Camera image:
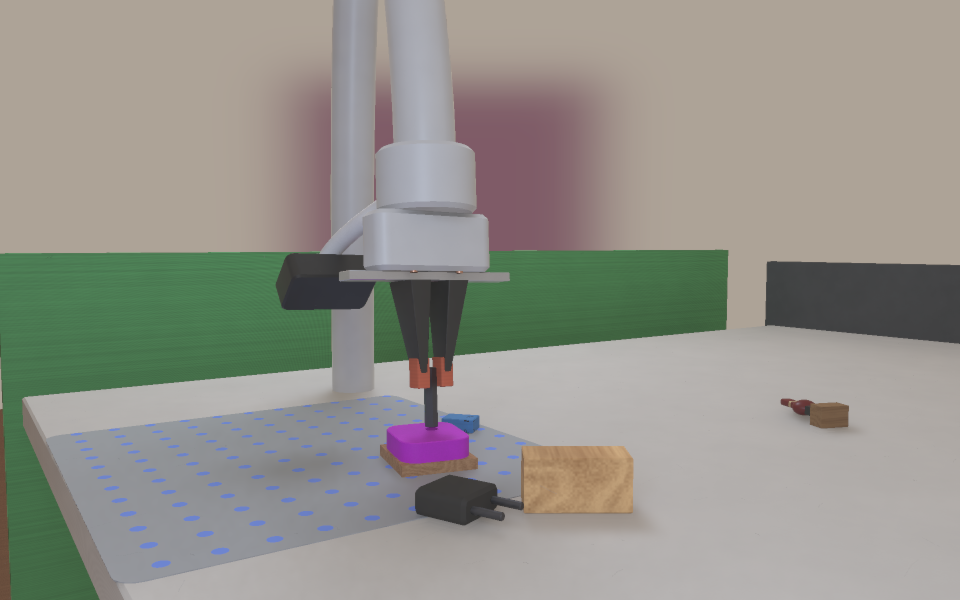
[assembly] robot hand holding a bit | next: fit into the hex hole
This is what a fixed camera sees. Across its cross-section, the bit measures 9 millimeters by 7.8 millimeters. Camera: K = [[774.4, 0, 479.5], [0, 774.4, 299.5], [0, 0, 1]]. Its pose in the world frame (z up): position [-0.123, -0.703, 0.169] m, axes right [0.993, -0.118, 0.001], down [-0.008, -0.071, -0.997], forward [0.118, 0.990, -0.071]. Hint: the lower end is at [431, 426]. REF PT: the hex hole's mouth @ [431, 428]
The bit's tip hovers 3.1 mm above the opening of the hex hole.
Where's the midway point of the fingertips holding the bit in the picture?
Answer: [431, 386]

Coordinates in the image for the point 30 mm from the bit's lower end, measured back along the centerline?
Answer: [430, 381]

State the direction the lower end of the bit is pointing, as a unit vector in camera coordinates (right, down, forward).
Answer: [0.03, 1.00, -0.03]

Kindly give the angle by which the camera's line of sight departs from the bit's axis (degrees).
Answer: 83°

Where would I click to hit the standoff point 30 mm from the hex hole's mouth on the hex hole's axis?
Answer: [431, 384]

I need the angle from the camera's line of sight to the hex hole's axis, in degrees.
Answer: 76°

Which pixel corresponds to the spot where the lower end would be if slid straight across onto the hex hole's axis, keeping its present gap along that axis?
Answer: [431, 424]

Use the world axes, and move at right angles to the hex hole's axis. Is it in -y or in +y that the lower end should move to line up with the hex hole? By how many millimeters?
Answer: Can't tell exactly from this view: somewhere between 1.0 mm +y and 13.0 mm +y. A closer look or another angle would help.

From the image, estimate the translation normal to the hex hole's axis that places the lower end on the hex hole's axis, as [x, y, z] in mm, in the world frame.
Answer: [0.6, 7.3, 0.0]

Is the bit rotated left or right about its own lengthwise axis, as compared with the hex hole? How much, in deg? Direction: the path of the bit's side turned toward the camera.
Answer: Unclear from this view: probably between 18° left and 17° right. A closer look or another angle would help.

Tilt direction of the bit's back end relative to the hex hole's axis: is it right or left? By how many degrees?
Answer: left, 1°

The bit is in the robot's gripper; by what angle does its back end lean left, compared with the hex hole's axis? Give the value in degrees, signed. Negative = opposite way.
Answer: +1

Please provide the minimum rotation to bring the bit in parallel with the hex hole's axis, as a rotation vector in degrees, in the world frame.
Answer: [6, 1, 0]

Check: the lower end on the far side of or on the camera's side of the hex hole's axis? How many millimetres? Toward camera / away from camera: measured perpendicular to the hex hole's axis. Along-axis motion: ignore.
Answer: Hard to tell from this view: probably between 10.0 mm to the camera's side and 3.0 mm to the far side. A closer look or another angle would help.
